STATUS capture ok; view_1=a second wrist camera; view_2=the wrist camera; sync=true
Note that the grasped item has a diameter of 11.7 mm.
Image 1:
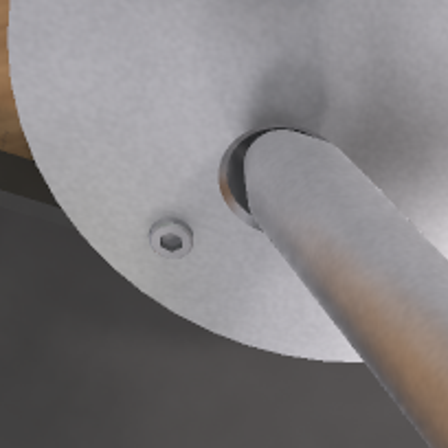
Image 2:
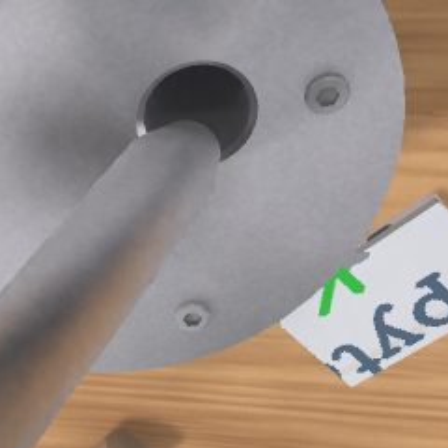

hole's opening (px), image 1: [284, 181]
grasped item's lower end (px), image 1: [281, 165]
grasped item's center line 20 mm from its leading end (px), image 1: [350, 245]
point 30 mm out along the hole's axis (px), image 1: [292, 338]
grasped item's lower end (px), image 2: [186, 151]
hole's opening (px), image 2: [195, 116]
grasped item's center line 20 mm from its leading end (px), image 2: [123, 230]
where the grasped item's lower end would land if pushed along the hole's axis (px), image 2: [186, 142]
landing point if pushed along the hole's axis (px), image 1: [280, 154]

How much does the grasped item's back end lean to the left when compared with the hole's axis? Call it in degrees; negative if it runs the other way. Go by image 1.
-18

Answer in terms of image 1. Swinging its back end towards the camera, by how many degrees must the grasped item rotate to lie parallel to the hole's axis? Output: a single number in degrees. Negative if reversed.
-5

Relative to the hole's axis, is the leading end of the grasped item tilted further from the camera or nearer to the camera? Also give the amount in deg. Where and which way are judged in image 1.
5° further

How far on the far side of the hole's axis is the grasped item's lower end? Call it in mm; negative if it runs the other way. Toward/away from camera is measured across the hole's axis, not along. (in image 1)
-3

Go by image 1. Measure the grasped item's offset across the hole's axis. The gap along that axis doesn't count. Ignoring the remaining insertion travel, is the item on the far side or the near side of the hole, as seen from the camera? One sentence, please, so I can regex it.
It is on the near side.
